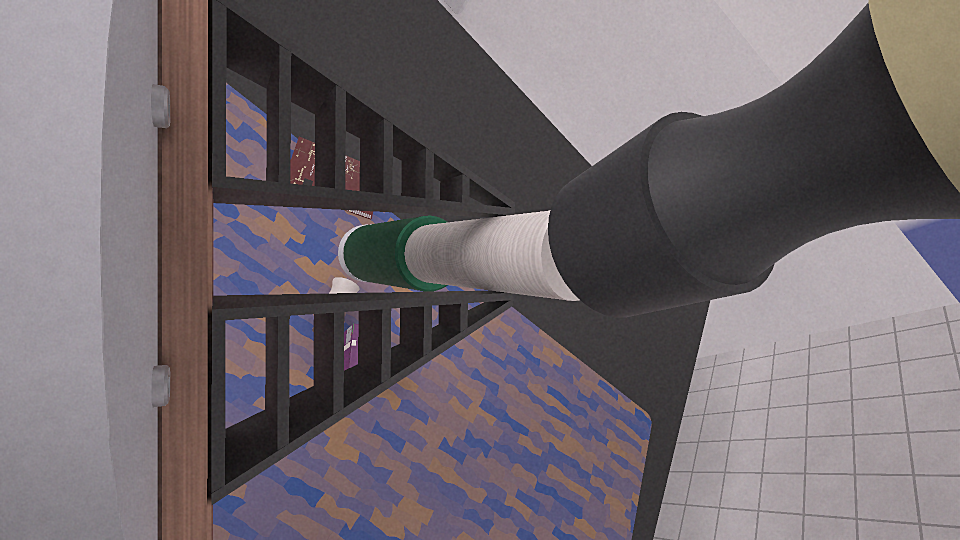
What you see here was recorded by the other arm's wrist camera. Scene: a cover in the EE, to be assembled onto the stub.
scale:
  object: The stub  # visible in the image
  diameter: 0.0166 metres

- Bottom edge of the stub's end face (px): (576, 300)
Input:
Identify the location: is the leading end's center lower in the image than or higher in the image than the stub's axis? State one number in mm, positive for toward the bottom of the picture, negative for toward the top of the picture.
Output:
-1.7
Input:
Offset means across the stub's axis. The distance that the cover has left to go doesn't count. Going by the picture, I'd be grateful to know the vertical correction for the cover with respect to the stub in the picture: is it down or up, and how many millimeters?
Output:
Down, 1.7 mm
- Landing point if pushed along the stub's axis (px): (561, 245)
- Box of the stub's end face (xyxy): [541, 208, 607, 300]
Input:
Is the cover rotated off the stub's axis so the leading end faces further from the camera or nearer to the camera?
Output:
Further
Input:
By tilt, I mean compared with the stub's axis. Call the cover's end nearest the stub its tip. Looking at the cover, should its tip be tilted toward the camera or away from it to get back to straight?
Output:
toward
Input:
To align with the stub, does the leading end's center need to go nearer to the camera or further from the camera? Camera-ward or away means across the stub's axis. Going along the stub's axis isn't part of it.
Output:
Further
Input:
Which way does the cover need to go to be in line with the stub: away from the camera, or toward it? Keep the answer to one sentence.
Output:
It needs to go away from the camera.
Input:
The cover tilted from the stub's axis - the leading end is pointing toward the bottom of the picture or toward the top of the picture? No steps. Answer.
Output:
Down
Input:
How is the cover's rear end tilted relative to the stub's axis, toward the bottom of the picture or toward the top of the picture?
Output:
Up
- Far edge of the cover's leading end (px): (661, 241)
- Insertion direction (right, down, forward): [-0.55, -0.02, 0.84]
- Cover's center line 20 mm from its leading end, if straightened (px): (748, 241)
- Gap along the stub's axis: 10.3 mm
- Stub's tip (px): (576, 254)
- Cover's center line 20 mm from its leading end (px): (728, 192)
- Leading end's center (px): (609, 244)
